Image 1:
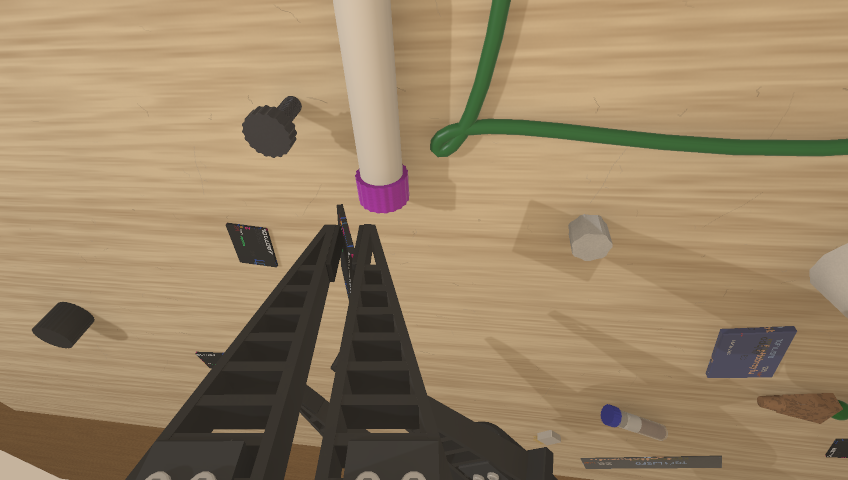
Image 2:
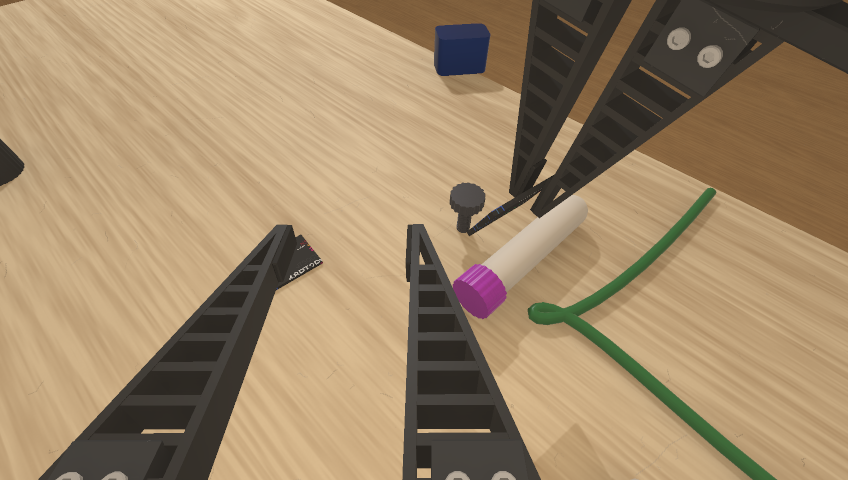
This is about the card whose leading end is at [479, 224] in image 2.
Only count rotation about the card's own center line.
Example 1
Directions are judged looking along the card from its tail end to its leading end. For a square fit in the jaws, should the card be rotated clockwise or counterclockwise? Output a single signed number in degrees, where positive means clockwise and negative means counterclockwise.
+18
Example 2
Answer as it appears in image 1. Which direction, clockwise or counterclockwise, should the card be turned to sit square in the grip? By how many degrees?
clockwise, 18 degrees
